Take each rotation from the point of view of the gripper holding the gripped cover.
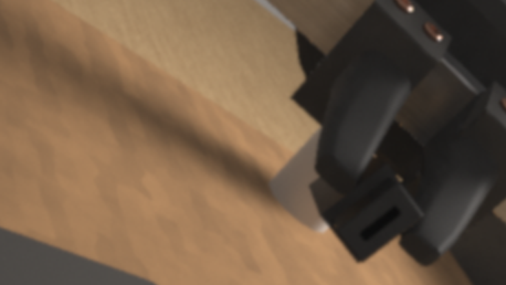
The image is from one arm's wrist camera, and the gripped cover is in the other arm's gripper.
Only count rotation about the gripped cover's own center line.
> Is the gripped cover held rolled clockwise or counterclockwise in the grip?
counterclockwise
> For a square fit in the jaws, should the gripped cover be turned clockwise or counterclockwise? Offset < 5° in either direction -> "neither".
clockwise
